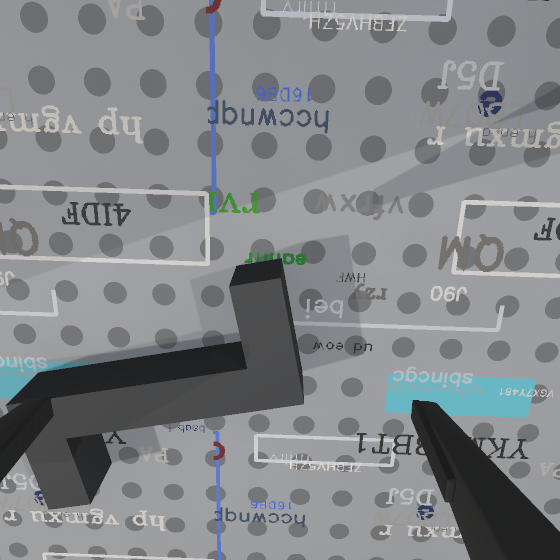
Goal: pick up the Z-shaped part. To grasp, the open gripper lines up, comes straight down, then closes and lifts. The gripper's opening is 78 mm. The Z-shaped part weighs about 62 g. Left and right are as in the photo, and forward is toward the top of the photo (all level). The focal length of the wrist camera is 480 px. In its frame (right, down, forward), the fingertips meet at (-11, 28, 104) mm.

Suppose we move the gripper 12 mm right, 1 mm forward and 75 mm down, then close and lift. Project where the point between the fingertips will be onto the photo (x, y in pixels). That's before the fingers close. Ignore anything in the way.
(288, 287)

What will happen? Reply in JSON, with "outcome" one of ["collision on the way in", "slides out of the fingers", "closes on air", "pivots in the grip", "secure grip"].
{"outcome": "secure grip"}

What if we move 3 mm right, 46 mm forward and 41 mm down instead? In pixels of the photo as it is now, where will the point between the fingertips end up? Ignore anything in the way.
(253, 171)
